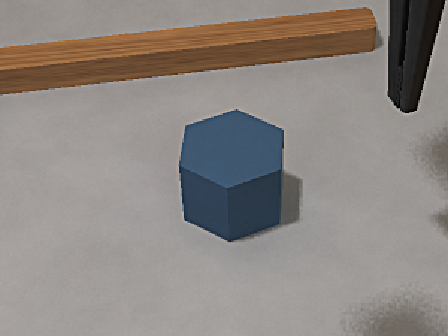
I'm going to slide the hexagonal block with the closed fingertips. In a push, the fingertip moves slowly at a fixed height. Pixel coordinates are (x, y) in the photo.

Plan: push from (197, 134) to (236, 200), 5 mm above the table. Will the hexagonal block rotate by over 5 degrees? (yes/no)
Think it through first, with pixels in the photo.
In the photo, it goes mostly down.
The center of mass is at (233, 175). Projected to the push's height, it's at (234, 195).
The push's line passes through the center of mass.
Pushing down, through the center of mass, slides it with almost no turn.
Answer: no
